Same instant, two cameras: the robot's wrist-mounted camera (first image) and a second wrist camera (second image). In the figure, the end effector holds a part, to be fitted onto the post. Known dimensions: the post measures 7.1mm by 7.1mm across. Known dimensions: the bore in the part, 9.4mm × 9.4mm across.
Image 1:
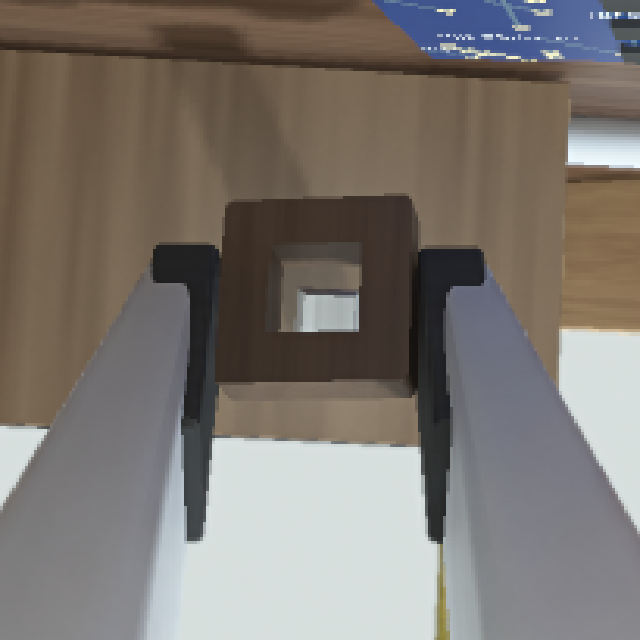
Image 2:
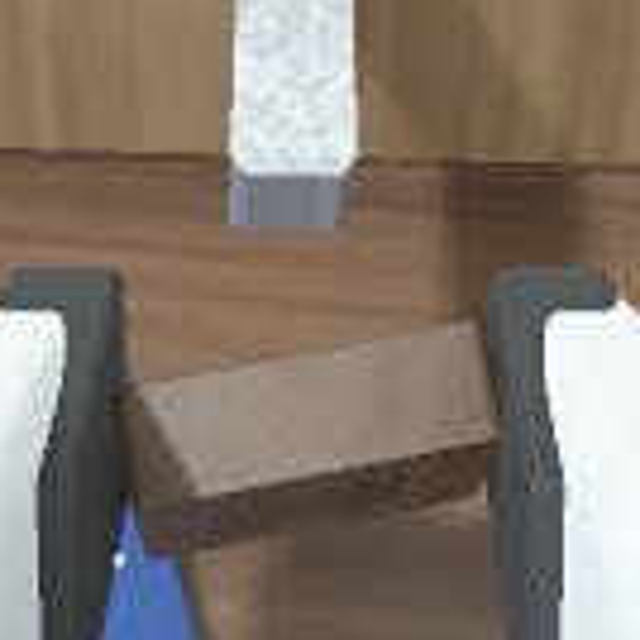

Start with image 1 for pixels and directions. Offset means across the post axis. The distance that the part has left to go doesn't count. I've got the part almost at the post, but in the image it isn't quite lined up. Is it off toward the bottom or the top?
top
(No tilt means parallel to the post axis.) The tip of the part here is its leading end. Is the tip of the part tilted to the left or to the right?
The tip is tilted to the right.
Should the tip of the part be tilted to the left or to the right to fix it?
The tip should be tilted to the left.
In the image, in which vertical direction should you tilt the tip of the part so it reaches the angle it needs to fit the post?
Up
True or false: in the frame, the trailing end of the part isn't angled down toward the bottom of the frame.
True
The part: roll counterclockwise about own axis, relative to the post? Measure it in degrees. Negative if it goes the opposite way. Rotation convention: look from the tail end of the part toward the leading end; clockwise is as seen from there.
3
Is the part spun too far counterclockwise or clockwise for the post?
Counterclockwise
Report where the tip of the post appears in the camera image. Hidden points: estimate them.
[327, 320]
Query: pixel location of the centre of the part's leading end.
[325, 308]
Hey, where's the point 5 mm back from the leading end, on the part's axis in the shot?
[316, 291]
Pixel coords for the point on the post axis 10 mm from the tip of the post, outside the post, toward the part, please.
[328, 320]
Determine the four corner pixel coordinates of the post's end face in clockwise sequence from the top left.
[304, 294], [354, 297], [351, 347], [300, 344]
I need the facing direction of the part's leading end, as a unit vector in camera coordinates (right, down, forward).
[0.16, 0.44, 0.88]
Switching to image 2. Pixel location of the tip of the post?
[291, 202]
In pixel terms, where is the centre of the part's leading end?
[294, 389]
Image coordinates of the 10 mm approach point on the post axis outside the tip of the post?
[289, 349]
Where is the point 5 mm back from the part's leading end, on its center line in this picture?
[311, 477]
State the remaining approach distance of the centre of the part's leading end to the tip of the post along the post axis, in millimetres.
12 mm
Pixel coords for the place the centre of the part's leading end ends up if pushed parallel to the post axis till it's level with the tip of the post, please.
[296, 214]
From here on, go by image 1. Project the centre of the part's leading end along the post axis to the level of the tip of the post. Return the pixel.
[325, 309]
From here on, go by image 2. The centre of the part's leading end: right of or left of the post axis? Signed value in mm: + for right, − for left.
0
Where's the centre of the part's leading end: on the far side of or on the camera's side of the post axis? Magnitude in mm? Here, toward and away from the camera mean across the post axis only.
Far side, 1 mm
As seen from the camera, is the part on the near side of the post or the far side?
far
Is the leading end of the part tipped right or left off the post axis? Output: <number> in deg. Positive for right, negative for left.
-12
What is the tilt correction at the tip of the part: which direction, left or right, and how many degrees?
Right, 12°
